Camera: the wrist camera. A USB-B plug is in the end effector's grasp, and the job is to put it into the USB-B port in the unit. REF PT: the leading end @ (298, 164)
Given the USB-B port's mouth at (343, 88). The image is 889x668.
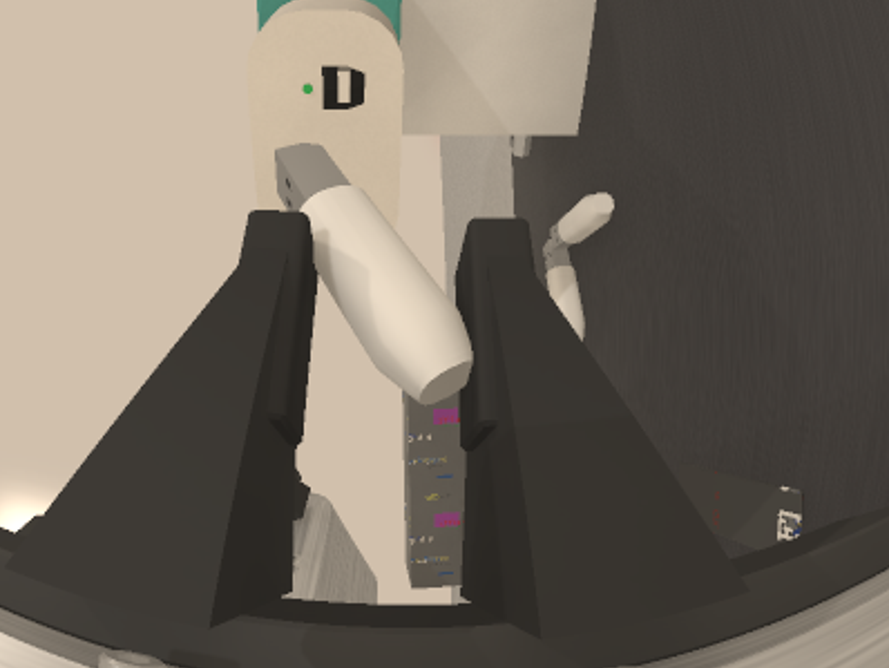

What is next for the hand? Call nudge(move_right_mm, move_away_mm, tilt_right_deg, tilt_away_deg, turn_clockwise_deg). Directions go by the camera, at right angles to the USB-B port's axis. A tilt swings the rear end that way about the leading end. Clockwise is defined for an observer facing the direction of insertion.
nudge(5.5, -3.9, -28, -7, 0)

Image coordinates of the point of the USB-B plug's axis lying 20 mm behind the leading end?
(358, 254)

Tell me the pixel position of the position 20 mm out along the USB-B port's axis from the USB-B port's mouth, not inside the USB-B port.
(340, 129)

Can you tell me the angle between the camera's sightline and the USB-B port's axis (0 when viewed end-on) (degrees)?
19

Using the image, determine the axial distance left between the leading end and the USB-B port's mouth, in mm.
27

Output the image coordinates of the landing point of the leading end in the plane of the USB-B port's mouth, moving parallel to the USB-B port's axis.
(311, 103)
